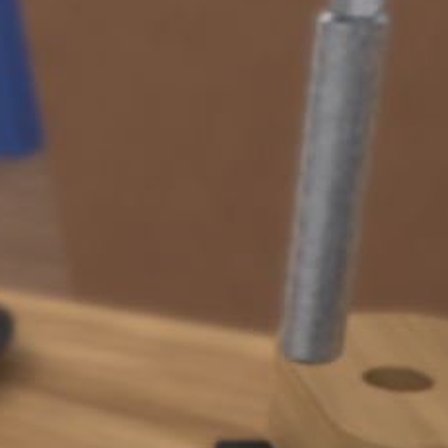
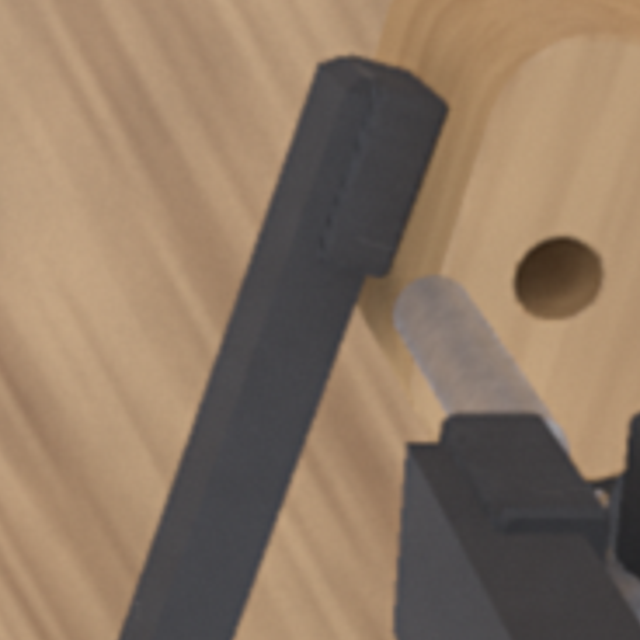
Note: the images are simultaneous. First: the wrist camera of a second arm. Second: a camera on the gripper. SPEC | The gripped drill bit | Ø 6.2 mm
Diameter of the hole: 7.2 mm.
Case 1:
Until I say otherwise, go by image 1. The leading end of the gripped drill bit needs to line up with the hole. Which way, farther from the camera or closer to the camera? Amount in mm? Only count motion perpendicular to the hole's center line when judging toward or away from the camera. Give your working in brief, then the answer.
Image 1: leading end at (309, 356), hole at (397, 378)
Image 2: leading end at (430, 309), hole at (558, 279)
Let g be the gap along the axis, d the offset away from image 1's camera, and s the offset to the right in image 1
s ≈ -8.8 mm
In image 1 it looks 1.1 mm out along the axis: 0.93 g + 0.36 d + 0.01 s = 1.1
In image 2 it looks -9.1 mm across the axis (right is positive): 0.95 d + 0.3 s = -9.1
Solving: g = 3.9 mm, d = -6.8 mm
Answer: 6.8 mm farther
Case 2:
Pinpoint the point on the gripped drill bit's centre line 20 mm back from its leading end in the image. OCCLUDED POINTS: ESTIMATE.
(336, 152)
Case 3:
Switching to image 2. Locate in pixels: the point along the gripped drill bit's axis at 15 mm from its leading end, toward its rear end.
(471, 373)
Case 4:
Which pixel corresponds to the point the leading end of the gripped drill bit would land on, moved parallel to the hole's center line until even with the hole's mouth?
(421, 294)
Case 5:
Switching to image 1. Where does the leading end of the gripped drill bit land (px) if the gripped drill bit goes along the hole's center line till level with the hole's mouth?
(305, 392)
